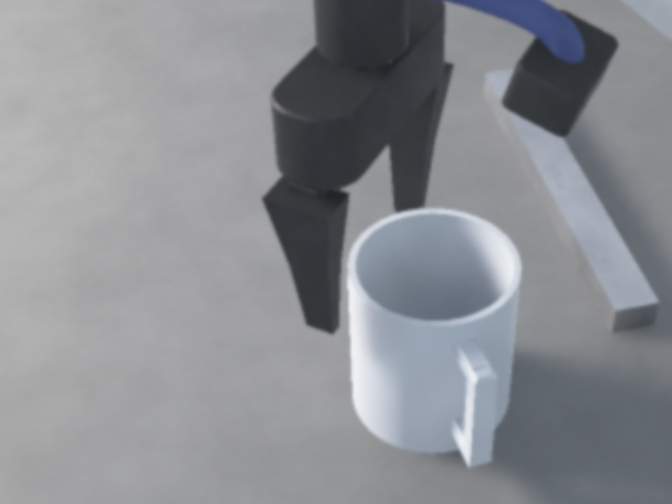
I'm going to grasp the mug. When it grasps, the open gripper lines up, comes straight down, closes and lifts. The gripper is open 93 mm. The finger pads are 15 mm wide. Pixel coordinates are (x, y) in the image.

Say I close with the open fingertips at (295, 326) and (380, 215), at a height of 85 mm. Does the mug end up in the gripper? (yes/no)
no
